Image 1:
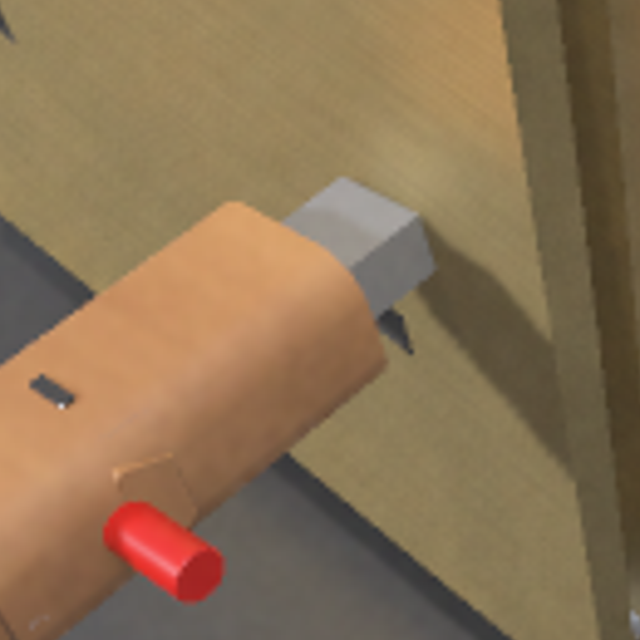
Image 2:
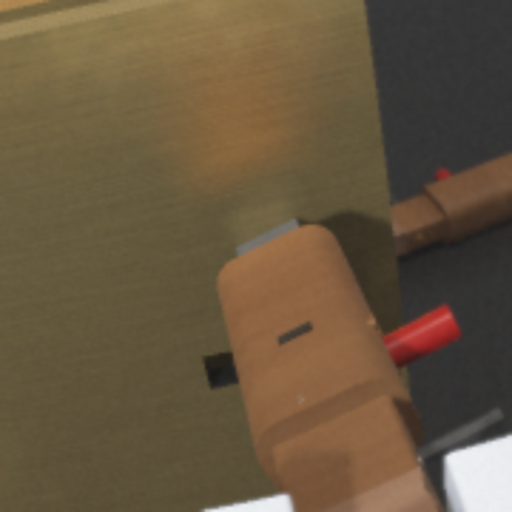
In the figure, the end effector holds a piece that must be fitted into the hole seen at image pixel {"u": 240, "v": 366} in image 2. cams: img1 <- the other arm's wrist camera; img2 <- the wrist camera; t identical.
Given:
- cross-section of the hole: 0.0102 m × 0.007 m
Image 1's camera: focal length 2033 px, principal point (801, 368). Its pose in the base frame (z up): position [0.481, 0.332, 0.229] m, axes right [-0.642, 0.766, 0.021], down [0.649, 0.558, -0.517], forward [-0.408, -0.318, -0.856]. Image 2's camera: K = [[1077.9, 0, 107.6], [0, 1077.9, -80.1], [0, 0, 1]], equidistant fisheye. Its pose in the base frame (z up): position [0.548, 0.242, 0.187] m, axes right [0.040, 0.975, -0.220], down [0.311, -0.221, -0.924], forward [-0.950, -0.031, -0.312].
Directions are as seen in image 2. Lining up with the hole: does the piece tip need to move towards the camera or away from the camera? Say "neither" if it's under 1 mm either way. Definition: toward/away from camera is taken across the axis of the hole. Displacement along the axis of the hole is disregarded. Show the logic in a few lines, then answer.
Image 2: tip at (273, 247), hole at (240, 366)
Image 1: tip at (390, 221), hole at (368, 306)
Let g be the gap along the axis, d the offset away from image 2's camera, and s the offset to the right in image 2
s ≈ 8.7 mm
In image 2 it looks -15.0 mm out along the axis: 0.68 g + 0.73 d - 0.03 s = -15.0
In image 1 it looks -5.7 mm out along the axis: 0.96 g + 0.24 d - 0.15 s = -5.7
Solving: g = 0.6 mm, d = -20.8 mm
Final answer: away

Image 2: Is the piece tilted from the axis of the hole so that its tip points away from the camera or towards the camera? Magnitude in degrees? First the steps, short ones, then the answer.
If it were straight, the piece would be seen about 37° from end-on
It's seen about 31° from end-on
Its tail end leans 37 - 31 = 6° towards the camera, so its tip points away from the camera
Final answer: away, 6 degrees

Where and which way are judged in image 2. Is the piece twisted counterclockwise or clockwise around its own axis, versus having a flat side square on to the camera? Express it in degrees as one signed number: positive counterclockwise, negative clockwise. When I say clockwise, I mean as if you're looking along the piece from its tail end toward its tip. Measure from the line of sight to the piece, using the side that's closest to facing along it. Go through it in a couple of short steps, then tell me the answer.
Across its tip, its midline runs from (245, 261) to (301, 233)
Square to the camera, that would run from (244, 257) to (303, 236)
So it's rolled about 8° counterclockwise
Final answer: 8

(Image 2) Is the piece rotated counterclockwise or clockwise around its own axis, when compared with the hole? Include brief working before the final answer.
Across its tip, its midline runs from (245, 261) to (301, 233)
Matched to the hole, that would run from (243, 254) to (304, 240)
So it's rolled about 15° counterclockwise
Final answer: counterclockwise
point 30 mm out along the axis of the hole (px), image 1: (105, 536)
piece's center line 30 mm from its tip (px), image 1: (85, 457)
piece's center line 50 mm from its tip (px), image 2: (357, 490)
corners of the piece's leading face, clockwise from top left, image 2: (237, 246), (293, 218), (309, 248), (254, 275)
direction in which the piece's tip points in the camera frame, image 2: [-0.03, -0.21, 0.98]
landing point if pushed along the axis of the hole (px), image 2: (273, 245)
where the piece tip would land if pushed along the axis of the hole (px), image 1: (396, 217)
